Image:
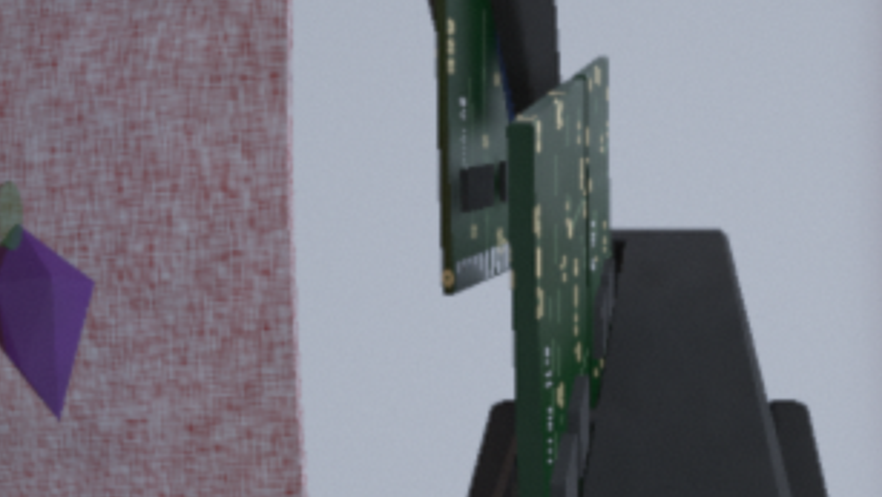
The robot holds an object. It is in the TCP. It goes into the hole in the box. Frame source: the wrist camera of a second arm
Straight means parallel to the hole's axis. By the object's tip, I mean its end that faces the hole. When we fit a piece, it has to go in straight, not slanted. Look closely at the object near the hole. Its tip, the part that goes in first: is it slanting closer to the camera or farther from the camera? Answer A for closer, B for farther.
A
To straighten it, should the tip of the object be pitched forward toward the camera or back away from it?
The tip should be pitched back away from the camera.
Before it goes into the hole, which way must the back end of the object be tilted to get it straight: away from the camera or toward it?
The back end must be tilted 4° toward the camera.
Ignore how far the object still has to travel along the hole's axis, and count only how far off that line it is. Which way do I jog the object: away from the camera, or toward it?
away
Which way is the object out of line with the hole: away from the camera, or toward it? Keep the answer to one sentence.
It is out of line toward the camera.
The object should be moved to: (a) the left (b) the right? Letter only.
b
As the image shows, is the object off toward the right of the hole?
No
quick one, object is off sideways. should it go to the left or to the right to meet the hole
to the right
